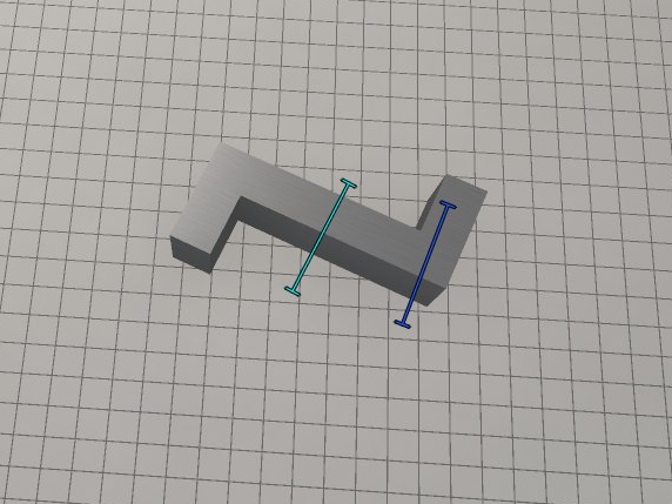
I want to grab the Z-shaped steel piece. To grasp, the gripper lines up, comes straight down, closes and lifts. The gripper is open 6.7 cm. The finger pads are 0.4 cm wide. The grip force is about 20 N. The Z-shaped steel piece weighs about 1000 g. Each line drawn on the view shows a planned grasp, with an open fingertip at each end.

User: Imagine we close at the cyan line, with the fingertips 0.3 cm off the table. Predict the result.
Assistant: It's held firmly, and lifts cleanly.
